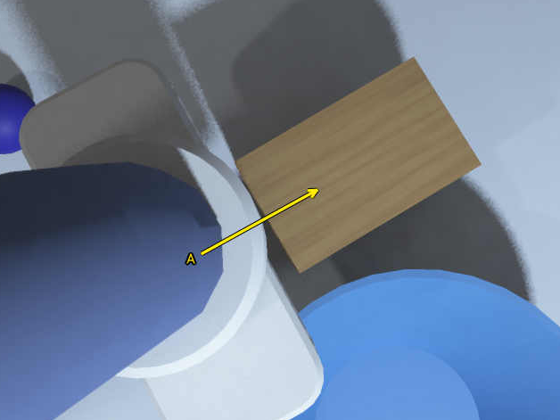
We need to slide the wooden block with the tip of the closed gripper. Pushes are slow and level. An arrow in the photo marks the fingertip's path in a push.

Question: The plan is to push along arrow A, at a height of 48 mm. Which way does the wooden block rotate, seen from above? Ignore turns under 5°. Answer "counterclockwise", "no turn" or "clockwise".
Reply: no turn
